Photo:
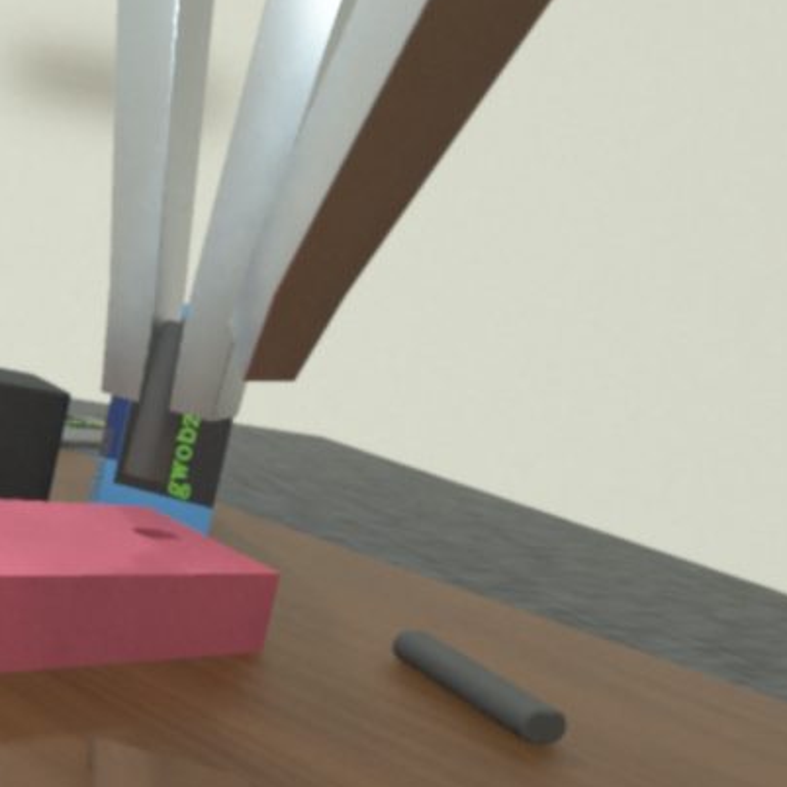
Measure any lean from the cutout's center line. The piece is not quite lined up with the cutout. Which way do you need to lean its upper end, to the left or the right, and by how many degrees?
To the left, 2°
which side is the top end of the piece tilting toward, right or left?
right
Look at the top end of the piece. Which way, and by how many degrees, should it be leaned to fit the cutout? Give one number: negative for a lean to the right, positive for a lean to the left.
+2°
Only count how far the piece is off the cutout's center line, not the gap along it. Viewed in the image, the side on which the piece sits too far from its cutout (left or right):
Left
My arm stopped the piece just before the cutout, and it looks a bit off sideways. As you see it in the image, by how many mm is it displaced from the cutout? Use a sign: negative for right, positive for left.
+4.5 mm
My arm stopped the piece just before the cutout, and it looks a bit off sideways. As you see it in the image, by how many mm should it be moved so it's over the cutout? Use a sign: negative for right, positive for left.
-4.5 mm
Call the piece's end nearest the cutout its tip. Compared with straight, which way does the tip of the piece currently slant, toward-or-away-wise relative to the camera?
Toward the camera
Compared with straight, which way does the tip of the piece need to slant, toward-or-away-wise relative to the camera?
Away from the camera
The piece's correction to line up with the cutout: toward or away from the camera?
Away
